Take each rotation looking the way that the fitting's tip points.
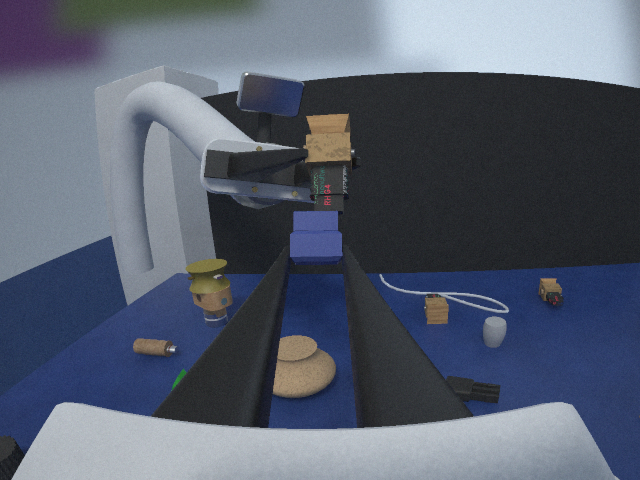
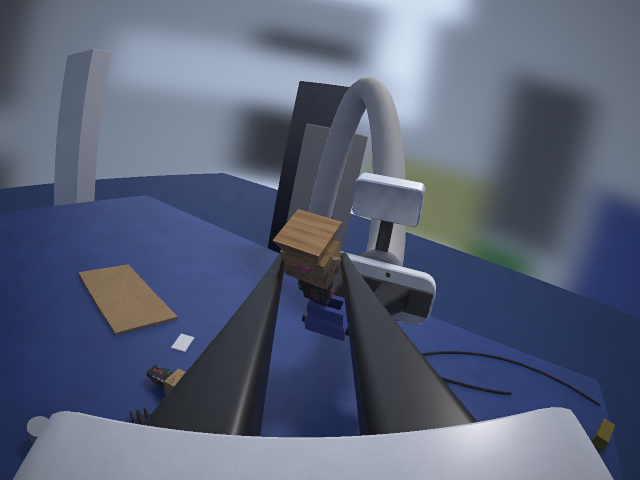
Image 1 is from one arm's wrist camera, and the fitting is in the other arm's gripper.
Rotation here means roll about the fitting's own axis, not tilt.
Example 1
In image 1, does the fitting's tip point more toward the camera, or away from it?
toward

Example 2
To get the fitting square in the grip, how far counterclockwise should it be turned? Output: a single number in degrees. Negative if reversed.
+29

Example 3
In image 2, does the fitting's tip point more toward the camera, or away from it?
away
